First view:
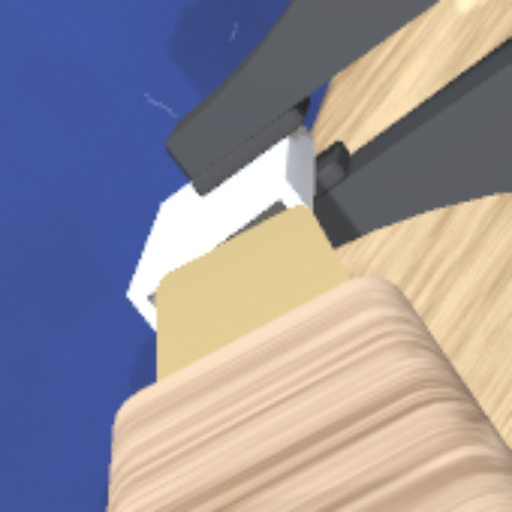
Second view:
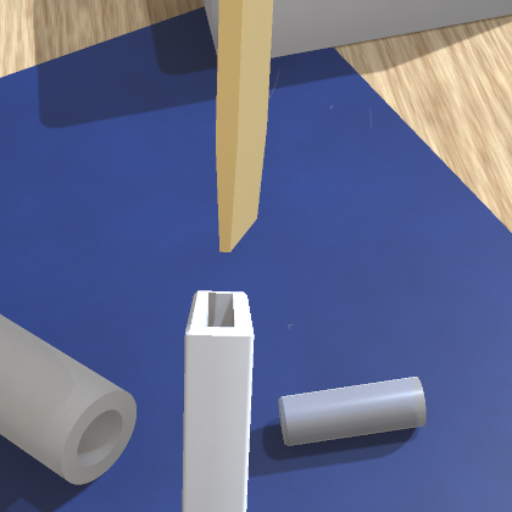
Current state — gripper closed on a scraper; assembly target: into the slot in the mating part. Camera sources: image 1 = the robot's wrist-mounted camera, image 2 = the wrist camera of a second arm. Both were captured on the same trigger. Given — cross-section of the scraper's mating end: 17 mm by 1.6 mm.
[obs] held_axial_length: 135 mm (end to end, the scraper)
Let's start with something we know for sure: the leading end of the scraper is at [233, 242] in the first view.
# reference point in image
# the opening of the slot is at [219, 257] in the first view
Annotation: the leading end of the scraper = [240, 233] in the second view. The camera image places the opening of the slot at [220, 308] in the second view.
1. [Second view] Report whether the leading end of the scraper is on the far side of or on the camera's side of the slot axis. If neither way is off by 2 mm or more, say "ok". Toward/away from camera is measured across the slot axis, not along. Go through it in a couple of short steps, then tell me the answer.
The second view: tip at [240, 233], slot at [220, 308]
The first view: tip at [233, 242], slot at [219, 257]
Let g be the gap along the axis, d the offset away from the second view's camera, and s the offset to the right in the second view
s ≈ 1.5 mm
In the second view it looks 6.3 mm out along the axis: 0.99 g + 0.17 d = 6.3
In the first view it looks -1.8 mm out along the axis: 0.23 g + 0.73 d - 0.64 s = -1.8
Solving: g = 6.9 mm, d = -3.3 mm
So: Camera's side

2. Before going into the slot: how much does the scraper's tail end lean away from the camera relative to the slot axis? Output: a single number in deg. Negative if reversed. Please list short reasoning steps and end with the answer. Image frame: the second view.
Tip at [240, 233]
10 mm back along its center line: [245, 105]
If it were straight, that would be at [244, 105]
The difference has a component of 0.9 px towards the camera
At about 0.81 px/mm, that's 0.9 / 0.81 = 1.1 mm
Its tail end leans asin(1.1 / 10) = 6° that way, so its tip points away from the camera
So: -6

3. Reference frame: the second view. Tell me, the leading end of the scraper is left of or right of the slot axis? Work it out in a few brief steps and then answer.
Tip at [240, 233], slot at [220, 308]
Gap along the axis ≈ 6.9 mm
Pushed straight in, it lands at [237, 315]
Its miss has a component of 17.2 px right
Scale that way ≈ 11.26 px/mm
Offset = 17.2 / 11.26 = 1.5 mm
So: Right

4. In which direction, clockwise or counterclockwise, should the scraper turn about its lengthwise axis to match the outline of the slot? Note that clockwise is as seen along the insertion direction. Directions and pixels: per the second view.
Counterclockwise
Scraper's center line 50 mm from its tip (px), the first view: [259, 342]
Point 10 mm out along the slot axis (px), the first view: [214, 279]
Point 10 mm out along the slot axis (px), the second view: [223, 193]
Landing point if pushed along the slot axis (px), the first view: [235, 227]
